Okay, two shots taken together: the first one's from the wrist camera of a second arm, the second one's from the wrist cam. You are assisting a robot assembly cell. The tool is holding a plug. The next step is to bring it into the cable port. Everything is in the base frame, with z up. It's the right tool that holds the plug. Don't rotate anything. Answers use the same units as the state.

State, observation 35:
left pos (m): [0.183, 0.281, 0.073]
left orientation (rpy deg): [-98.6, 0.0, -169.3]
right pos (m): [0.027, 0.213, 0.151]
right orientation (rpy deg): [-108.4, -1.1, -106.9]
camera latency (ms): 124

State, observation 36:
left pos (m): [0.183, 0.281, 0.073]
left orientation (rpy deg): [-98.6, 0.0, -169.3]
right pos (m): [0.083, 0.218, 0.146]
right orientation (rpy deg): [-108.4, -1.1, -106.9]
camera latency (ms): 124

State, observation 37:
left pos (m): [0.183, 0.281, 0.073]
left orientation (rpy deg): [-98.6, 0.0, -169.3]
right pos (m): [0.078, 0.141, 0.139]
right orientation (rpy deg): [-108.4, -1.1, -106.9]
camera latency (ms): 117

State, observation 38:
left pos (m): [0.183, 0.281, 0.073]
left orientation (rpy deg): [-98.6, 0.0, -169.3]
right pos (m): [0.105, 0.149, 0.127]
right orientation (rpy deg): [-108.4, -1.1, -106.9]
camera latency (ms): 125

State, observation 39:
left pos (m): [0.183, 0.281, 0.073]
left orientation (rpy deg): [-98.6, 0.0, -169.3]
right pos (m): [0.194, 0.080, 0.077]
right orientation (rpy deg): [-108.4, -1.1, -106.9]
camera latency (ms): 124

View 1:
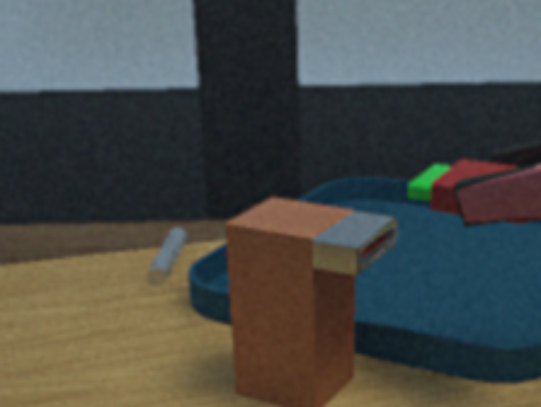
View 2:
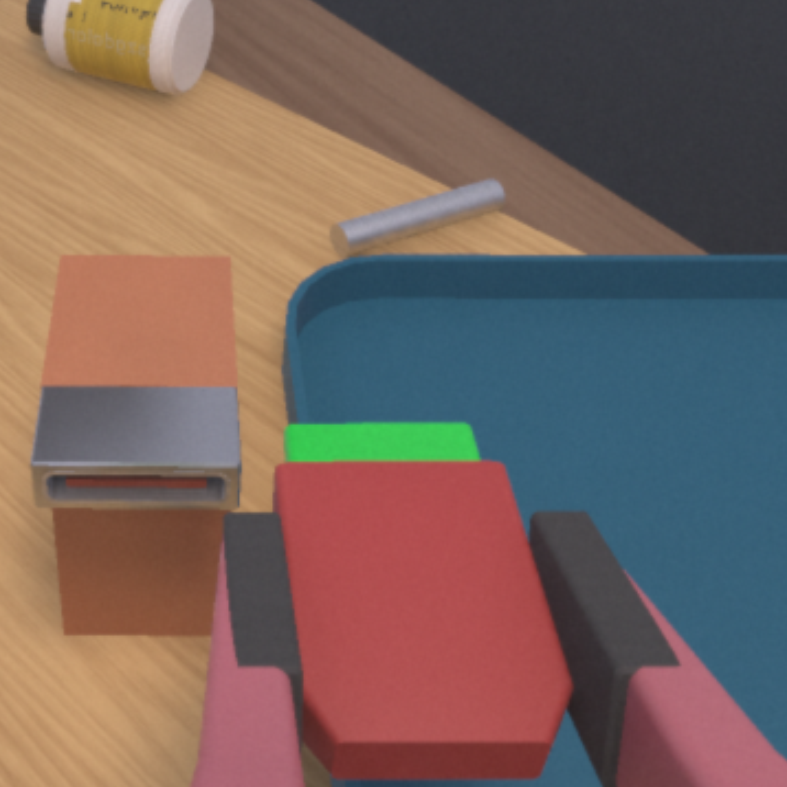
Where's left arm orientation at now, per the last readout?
[-98.6, 0.0, -169.3]
